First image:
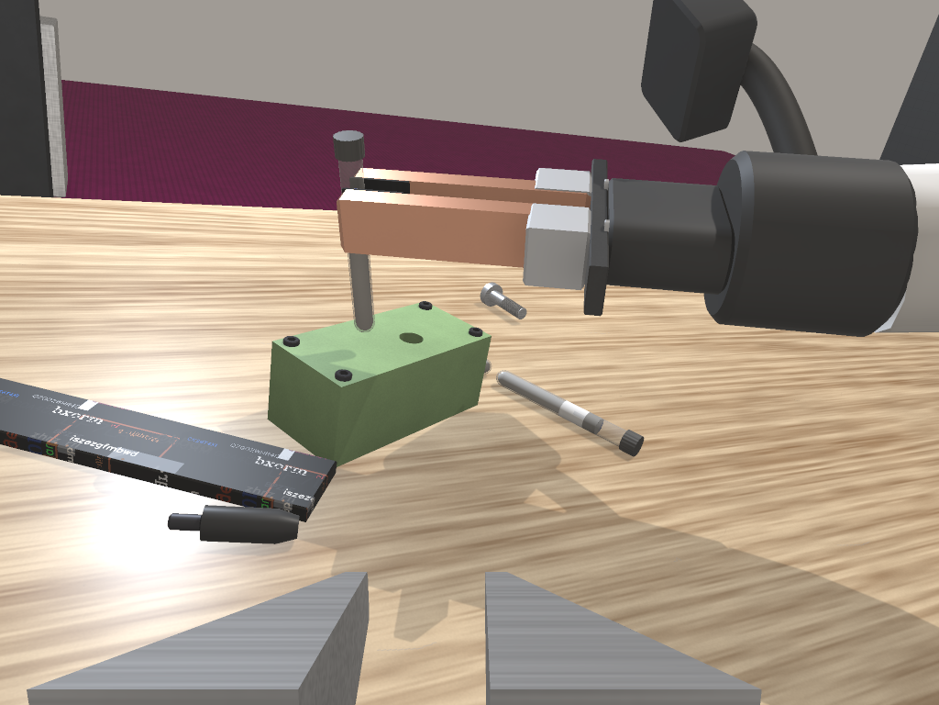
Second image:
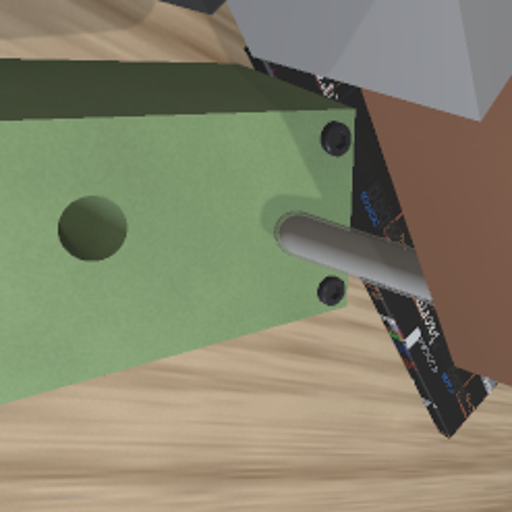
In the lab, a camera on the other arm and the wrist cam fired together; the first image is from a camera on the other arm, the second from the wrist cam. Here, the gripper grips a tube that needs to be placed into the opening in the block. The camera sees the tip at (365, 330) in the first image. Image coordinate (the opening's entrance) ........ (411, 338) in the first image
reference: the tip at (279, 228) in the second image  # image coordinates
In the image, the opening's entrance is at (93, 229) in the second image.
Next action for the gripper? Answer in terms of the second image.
Swing the tube's rear end 8° toward the bottom of the picture and 11° to the near side, pivoting on its tip. Shift the tube 15.5 mm toward the bottom of the picture and 23.6 mm to the near side. Then guide it straight in.
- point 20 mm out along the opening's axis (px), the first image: (417, 297)
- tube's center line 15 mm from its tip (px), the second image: (348, 251)
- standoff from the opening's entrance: 10.1 mm
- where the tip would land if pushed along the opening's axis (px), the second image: (245, 210)
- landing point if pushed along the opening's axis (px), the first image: (362, 352)
